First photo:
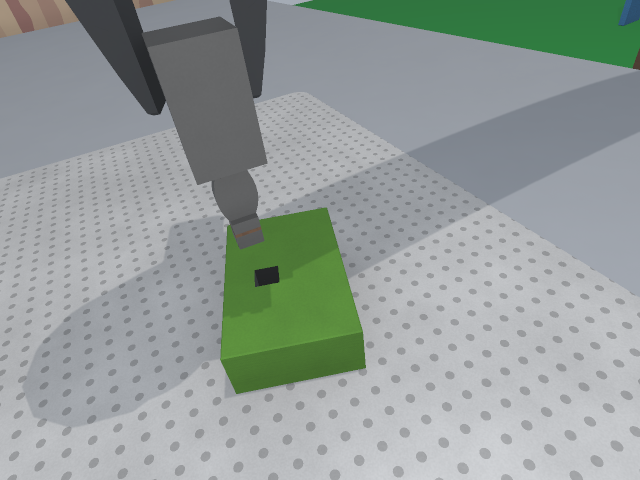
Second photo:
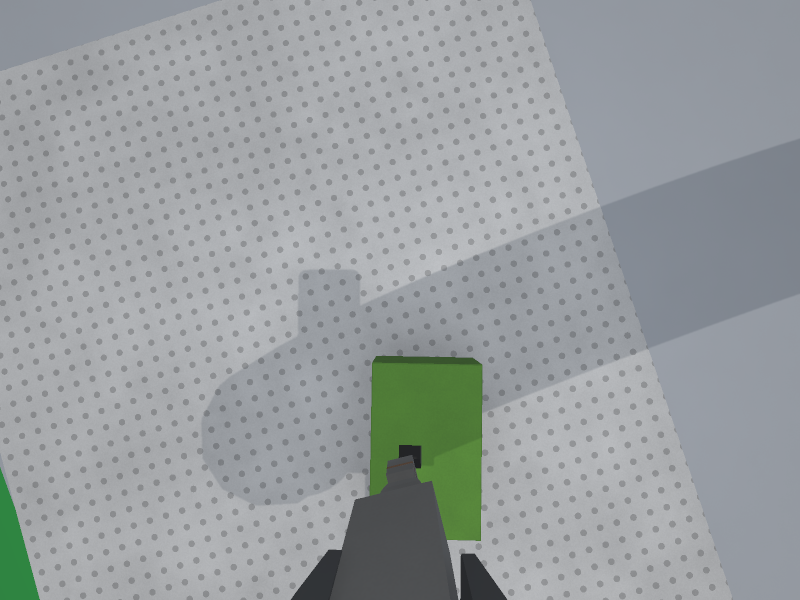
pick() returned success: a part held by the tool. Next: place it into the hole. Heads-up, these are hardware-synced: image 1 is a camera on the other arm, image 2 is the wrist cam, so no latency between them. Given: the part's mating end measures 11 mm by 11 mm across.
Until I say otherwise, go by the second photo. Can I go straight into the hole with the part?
Not yet. Turn the part 15.0° clockwise, as seen from its tail end. Move the part 3.3 mm right and 3.4 mm to the far side. Then slide it straight in.

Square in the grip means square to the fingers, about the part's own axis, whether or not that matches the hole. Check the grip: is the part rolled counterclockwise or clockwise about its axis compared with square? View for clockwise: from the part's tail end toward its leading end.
Counterclockwise
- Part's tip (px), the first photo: [249, 238]
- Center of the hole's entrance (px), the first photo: [266, 276]
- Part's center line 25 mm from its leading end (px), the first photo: [234, 189]
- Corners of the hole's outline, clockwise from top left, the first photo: [254, 270], [278, 265], [279, 282], [254, 287]
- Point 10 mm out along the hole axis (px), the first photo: [262, 260]
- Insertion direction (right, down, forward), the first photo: [0.12, 0.77, 0.63]
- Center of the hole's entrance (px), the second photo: [410, 456]
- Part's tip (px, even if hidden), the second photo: [403, 469]
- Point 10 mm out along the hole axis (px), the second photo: [410, 466]
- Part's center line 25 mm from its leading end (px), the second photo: [402, 502]
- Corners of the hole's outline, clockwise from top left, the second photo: [398, 444], [421, 445], [421, 468], [398, 467]
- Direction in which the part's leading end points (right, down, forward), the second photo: [0.02, 0.03, 1.00]
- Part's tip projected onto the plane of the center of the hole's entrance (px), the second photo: [403, 449]
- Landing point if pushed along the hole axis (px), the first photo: [259, 272]

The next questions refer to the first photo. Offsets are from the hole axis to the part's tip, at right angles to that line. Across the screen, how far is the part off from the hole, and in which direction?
2.9 mm to the left

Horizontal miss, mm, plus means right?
-2.9 mm
